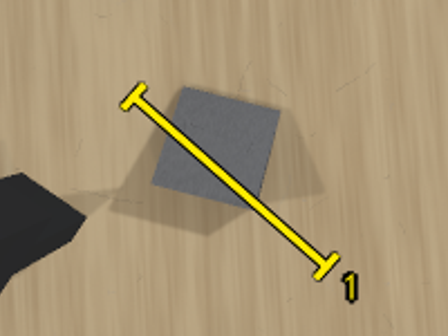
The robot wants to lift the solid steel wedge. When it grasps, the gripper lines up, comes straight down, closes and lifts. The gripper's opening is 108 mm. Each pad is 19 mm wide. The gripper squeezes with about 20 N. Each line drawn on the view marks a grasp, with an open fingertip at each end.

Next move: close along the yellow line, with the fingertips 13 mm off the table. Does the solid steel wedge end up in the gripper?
No.
